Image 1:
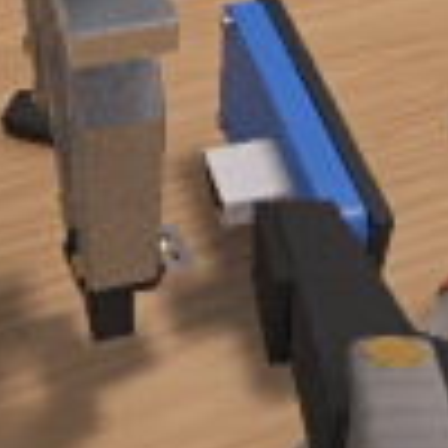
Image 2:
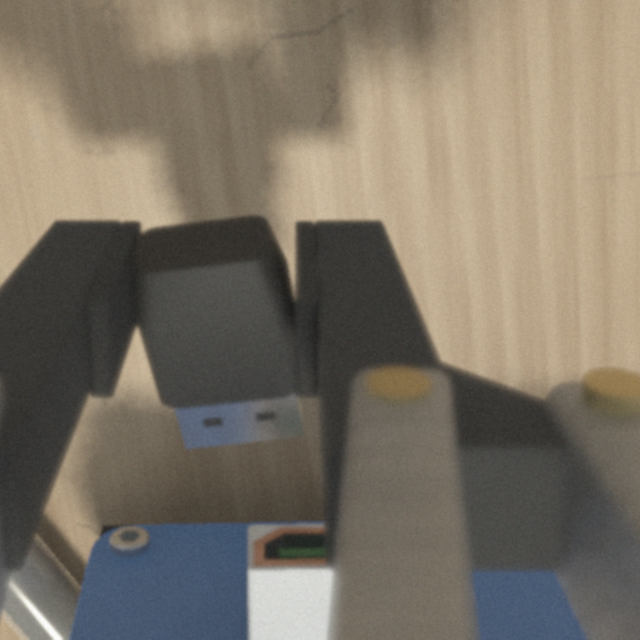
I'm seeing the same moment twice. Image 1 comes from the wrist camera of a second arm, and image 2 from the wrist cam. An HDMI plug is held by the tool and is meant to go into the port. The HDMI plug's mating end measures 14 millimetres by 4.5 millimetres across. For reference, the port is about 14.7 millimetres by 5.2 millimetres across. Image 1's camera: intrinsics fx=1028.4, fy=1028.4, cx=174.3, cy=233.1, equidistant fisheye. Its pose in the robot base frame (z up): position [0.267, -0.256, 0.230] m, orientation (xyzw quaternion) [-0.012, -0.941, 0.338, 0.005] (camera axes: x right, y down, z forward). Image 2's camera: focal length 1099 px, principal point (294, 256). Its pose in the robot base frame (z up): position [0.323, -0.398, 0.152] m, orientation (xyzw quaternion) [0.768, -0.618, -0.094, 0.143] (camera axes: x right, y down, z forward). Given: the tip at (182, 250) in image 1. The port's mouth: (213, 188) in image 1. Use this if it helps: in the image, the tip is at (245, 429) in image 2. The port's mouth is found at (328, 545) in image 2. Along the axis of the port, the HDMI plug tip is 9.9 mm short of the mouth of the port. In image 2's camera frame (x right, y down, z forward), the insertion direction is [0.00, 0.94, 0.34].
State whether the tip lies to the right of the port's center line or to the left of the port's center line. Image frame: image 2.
Left
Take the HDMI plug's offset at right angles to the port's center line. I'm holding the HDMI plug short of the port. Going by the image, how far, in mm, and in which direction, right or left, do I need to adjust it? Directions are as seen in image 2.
9.6 mm, right
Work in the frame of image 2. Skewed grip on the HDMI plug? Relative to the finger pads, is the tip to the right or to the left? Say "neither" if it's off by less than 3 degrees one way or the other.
Right
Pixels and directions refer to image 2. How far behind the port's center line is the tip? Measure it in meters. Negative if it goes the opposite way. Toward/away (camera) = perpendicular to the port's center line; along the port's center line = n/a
0.0092
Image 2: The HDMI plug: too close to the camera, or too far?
Too far
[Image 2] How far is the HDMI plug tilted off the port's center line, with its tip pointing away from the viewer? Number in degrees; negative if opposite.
19
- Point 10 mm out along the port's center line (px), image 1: (173, 196)
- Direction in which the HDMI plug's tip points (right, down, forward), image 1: [0.88, -0.09, 0.48]
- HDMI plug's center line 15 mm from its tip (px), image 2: (223, 337)
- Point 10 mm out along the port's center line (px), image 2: (329, 468)
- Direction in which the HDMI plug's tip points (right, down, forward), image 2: [0.13, 0.78, 0.61]
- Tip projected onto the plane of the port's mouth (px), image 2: (246, 502)
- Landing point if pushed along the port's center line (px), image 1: (222, 242)
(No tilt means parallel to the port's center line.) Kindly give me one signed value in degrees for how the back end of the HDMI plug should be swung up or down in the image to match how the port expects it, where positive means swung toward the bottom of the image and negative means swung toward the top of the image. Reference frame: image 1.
+5°
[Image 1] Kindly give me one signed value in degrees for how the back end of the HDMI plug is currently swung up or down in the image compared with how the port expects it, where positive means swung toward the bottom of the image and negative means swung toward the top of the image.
-5°
